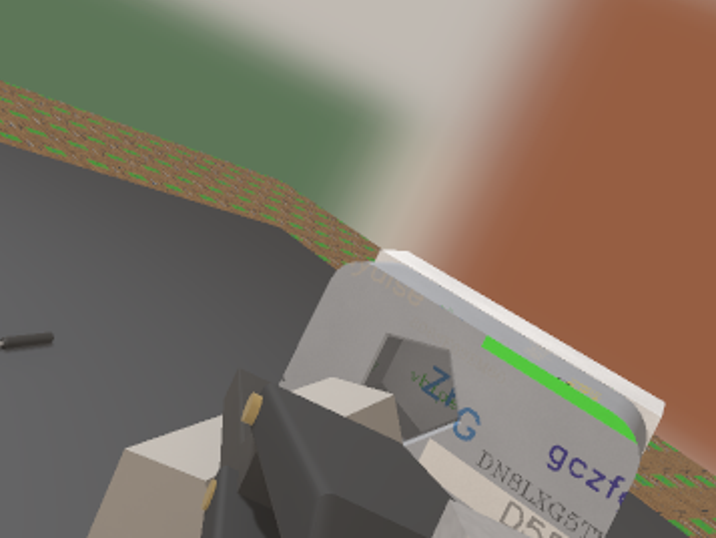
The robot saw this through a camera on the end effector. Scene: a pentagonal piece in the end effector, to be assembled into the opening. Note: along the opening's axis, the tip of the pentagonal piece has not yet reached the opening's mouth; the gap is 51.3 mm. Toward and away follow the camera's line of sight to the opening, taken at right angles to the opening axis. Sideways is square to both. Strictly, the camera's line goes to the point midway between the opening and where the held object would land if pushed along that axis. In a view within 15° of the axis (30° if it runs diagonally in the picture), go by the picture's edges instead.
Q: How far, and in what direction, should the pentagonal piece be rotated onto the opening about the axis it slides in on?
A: 2 degrees clockwise
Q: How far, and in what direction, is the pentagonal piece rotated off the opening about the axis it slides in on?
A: 2 degrees counterclockwise
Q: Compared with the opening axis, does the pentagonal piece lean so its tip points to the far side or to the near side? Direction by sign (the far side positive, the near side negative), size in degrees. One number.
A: -3
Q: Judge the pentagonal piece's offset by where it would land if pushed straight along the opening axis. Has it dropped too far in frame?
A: Yes
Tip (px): (357, 433)
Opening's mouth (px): (410, 388)
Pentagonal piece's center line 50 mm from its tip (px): (267, 479)
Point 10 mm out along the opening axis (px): (400, 391)
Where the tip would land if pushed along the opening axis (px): (412, 407)
